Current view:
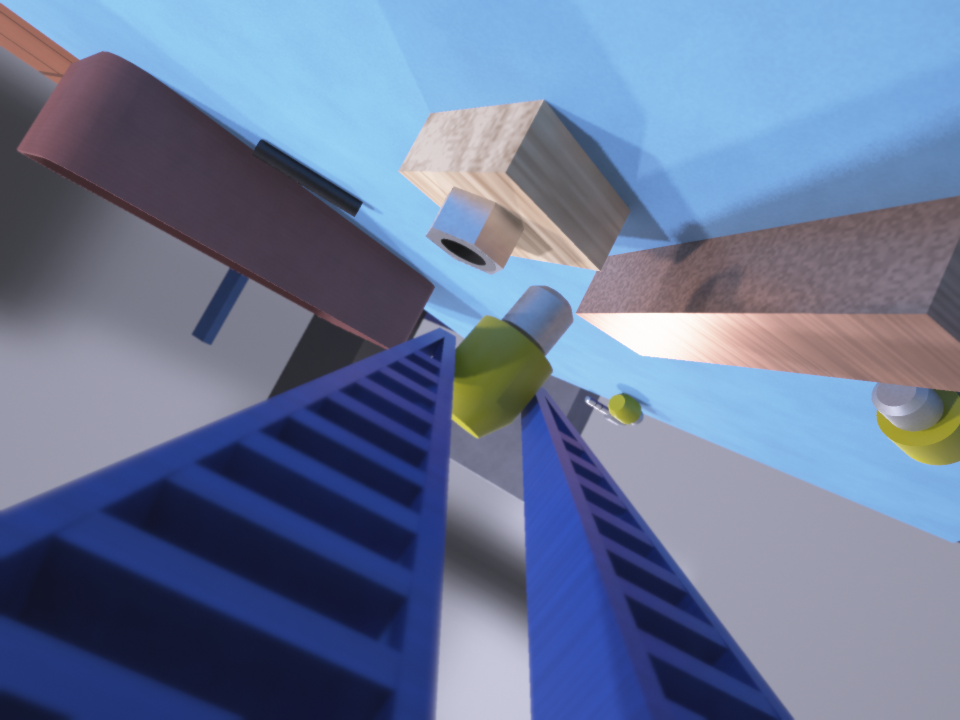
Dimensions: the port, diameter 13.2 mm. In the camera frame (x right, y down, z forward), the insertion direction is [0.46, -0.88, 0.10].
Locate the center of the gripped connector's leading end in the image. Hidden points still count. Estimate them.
(555,299)
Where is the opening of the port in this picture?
(463,252)
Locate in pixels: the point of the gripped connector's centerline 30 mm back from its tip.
(471,400)
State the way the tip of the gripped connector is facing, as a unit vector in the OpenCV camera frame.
[0.63, -0.75, 0.19]
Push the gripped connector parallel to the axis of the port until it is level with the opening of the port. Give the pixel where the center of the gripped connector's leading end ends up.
(564,282)
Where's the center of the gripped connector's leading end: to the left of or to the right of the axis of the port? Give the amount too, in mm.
Right, 25 mm
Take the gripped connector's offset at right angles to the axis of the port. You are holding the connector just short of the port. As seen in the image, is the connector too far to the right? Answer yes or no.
Yes
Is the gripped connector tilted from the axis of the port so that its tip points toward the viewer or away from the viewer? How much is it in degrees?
Away, 5.2 degrees
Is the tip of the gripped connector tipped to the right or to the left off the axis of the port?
Right
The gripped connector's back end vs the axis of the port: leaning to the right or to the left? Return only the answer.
Left
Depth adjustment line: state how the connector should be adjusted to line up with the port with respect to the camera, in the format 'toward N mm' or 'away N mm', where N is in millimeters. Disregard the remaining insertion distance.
away 19 mm
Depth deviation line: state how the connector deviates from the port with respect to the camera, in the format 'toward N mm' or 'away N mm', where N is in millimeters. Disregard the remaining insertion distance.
toward 19 mm
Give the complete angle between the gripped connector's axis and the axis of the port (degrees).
13.7 degrees
